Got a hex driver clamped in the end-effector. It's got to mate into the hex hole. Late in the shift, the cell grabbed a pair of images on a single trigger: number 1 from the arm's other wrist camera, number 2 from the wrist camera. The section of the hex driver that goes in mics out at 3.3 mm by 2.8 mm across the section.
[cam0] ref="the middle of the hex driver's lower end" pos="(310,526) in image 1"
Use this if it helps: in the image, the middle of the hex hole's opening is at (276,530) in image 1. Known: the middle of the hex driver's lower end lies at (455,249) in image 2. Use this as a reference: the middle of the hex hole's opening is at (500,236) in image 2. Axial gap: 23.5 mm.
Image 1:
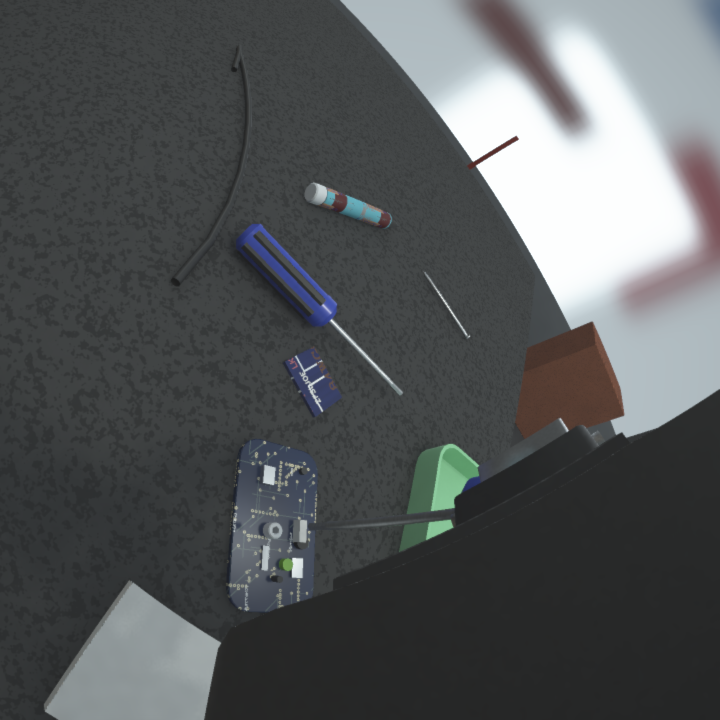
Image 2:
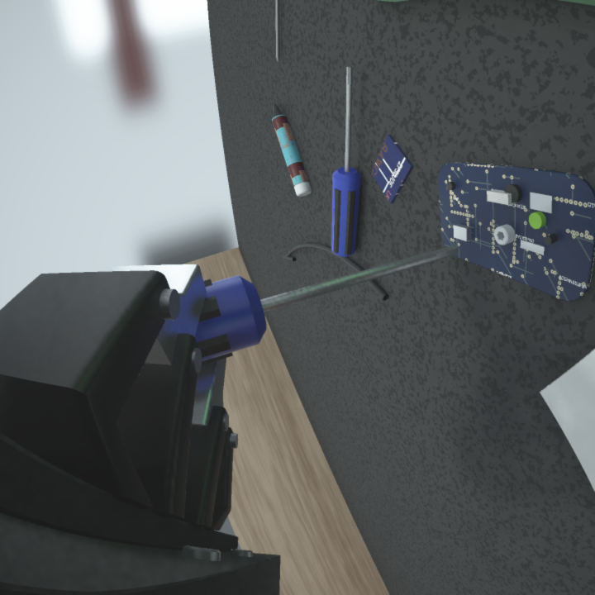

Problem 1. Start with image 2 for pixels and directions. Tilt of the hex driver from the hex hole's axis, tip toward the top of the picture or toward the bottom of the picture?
down
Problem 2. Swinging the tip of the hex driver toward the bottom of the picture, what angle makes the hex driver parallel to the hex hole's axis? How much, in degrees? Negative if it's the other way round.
-2
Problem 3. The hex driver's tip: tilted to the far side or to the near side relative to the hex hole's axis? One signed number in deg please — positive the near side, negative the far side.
-1
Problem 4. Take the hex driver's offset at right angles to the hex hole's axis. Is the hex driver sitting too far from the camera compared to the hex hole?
Yes
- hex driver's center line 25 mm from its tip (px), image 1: (358,523)
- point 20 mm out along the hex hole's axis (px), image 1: (304,529)
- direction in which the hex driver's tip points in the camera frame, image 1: [-0.73, 0.32, 0.61]
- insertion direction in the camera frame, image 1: [-0.70, 0.34, 0.63]
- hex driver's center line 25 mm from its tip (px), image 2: (395,267)
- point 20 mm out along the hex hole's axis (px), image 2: (464,248)
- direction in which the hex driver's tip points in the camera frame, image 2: [0.93, -0.27, 0.24]
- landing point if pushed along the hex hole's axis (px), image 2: (498,235)
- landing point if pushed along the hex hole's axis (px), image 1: (276,528)
